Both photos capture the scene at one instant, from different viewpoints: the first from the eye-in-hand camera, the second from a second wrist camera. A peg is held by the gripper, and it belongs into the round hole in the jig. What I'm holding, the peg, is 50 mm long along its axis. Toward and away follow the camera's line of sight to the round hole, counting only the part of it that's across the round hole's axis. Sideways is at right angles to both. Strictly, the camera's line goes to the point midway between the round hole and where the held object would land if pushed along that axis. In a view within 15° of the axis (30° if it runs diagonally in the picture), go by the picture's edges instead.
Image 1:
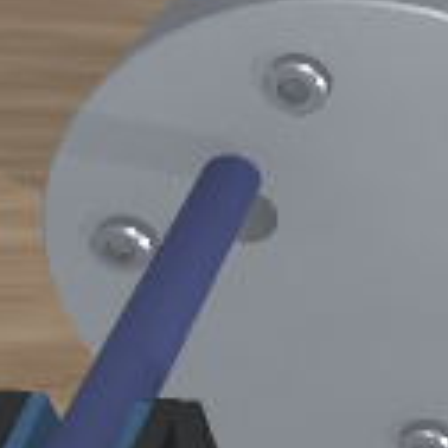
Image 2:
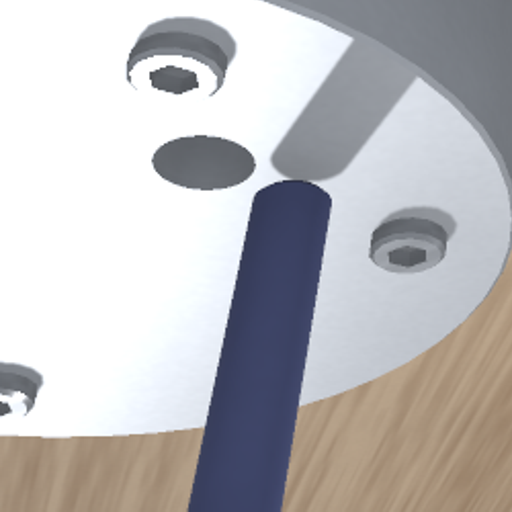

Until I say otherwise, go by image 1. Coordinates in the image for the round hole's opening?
(242, 216)
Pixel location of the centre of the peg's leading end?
(233, 174)
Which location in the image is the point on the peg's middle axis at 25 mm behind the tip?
(103, 421)
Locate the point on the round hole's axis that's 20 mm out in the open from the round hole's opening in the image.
(137, 404)
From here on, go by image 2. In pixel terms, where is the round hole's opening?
(204, 163)
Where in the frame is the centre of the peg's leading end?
(294, 195)
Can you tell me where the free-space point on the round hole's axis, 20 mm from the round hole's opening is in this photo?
(135, 447)
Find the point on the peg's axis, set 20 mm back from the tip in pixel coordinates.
(239, 484)
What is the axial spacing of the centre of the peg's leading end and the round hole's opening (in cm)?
0.15 cm
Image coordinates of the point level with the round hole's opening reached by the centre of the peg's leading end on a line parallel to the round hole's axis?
(297, 177)
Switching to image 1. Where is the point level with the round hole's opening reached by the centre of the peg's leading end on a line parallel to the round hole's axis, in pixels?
(240, 163)
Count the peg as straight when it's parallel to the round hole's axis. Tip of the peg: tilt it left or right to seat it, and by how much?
Right by 2°
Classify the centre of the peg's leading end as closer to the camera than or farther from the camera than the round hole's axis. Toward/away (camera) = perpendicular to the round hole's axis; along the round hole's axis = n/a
Closer
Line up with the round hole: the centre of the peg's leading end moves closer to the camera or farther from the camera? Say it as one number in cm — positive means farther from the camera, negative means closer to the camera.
0.54
